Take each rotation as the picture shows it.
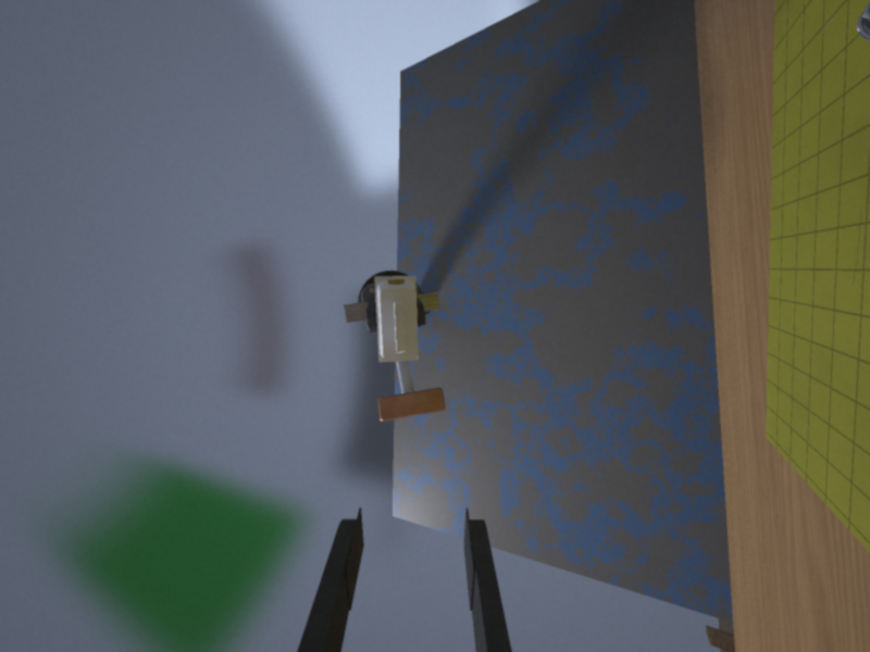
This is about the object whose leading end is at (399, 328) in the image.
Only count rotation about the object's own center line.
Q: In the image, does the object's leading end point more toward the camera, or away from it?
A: Toward

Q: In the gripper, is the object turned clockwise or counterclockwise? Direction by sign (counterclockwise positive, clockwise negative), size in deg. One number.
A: -6
